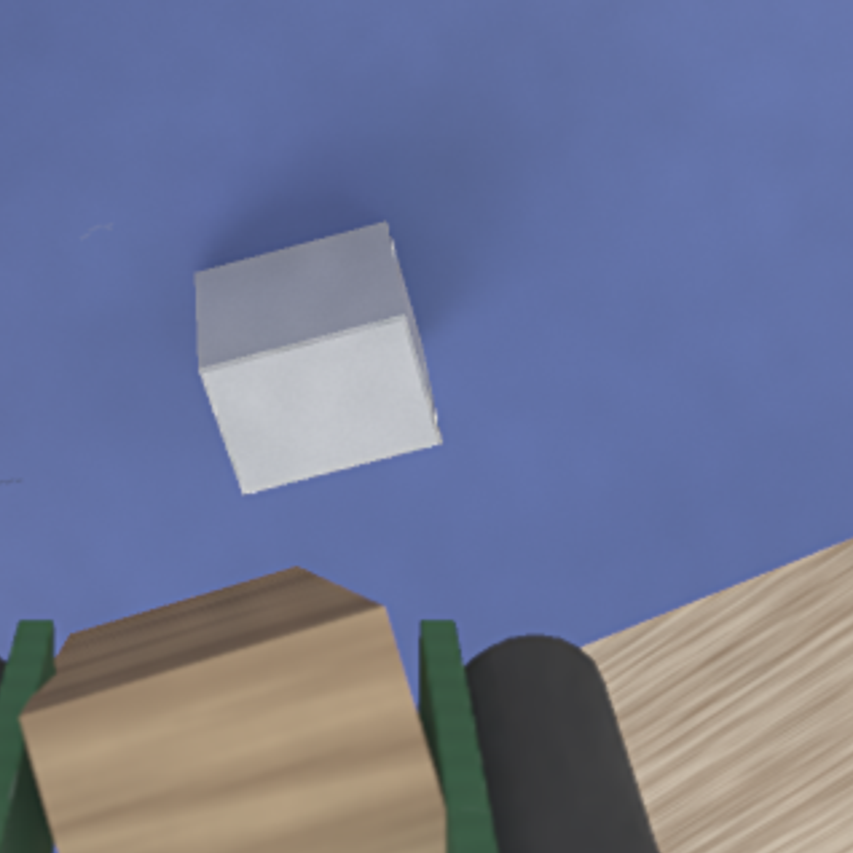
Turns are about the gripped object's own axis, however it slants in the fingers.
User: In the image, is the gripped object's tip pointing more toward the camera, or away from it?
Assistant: away
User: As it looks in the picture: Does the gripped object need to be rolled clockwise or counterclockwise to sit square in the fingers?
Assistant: clockwise
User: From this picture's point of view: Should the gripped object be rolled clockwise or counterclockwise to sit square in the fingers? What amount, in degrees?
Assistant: 16 degrees clockwise
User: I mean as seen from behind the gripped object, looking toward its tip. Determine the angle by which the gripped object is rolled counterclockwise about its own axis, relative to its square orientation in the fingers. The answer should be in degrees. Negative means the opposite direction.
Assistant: +16
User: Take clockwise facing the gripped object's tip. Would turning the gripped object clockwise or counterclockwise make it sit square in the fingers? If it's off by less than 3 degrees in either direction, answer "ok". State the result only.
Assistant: counterclockwise
